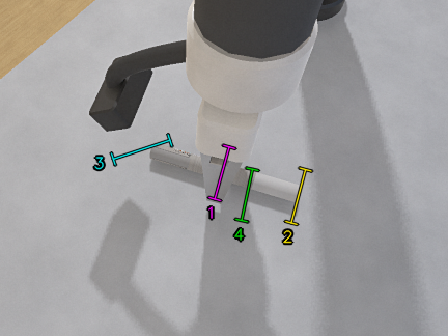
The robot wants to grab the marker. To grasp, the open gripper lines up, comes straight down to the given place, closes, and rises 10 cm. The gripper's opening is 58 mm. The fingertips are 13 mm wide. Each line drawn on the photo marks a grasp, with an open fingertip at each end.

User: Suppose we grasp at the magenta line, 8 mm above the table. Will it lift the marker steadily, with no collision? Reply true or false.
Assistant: true
